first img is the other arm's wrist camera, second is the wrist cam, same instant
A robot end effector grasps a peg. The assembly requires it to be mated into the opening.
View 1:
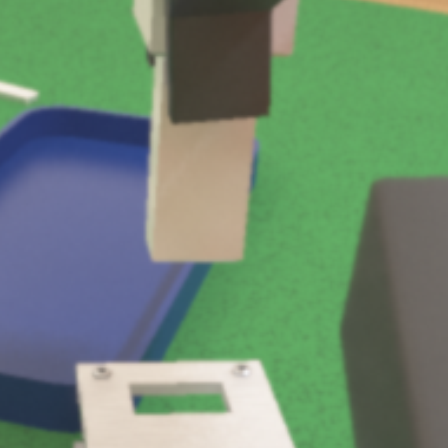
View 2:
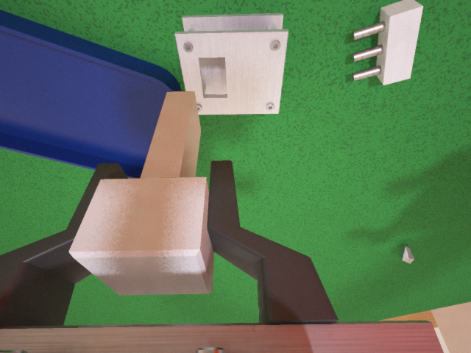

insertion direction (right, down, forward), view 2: [0.02, -0.75, 0.66]
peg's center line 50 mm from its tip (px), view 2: (165, 207)
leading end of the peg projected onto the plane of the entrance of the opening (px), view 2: (194, 74)
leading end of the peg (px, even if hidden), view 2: (185, 110)
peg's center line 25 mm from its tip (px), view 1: (200, 147)
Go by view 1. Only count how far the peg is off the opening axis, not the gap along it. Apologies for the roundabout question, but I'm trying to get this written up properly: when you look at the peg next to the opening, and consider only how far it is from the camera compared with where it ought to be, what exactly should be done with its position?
Move it closer to the camera
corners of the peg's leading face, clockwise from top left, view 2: (170, 92), (192, 92), (198, 127), (179, 127)
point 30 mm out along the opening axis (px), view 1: (188, 279)
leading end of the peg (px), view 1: (193, 252)
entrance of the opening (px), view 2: (213, 79)
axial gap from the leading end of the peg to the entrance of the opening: 32 mm
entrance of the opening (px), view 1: (179, 398)
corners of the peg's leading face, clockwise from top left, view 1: (151, 244), (228, 243), (235, 261), (156, 262)
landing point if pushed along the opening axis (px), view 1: (183, 375)
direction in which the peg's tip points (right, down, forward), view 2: [-0.01, -0.76, 0.65]
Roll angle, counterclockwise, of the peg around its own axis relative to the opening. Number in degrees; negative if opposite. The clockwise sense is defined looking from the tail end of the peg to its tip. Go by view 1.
0
